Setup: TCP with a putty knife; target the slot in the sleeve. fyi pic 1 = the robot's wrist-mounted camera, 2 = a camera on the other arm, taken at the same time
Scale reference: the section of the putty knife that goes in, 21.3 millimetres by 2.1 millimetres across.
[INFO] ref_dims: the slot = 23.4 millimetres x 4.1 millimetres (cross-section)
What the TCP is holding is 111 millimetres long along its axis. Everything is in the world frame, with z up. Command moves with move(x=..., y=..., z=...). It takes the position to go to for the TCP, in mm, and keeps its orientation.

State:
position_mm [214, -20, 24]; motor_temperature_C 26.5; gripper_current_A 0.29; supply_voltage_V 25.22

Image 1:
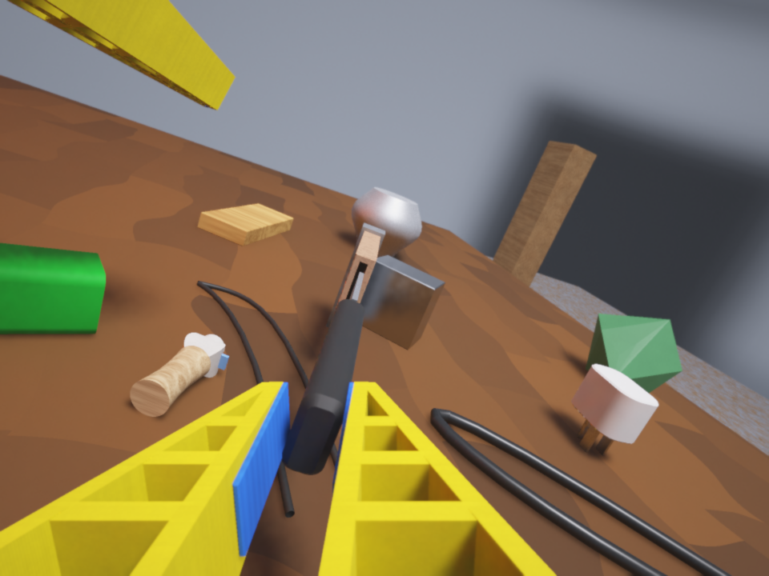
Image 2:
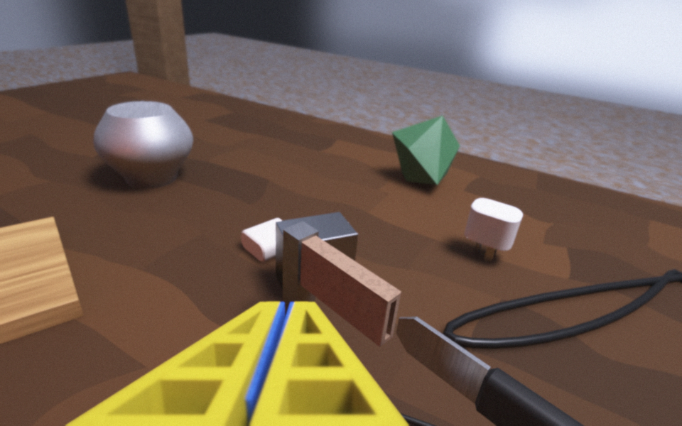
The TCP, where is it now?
[214, -20, 24]
